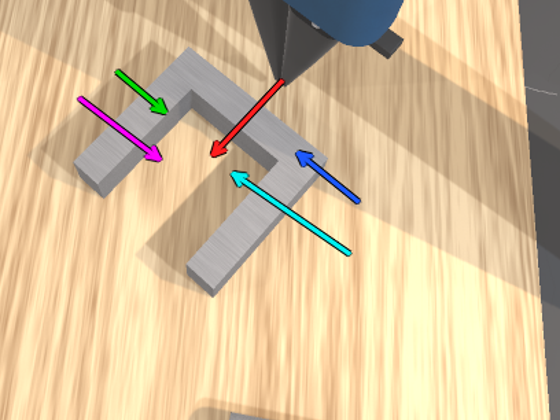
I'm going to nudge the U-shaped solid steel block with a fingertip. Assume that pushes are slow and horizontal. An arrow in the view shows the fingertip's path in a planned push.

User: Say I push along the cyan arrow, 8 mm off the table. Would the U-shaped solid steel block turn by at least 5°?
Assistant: No.
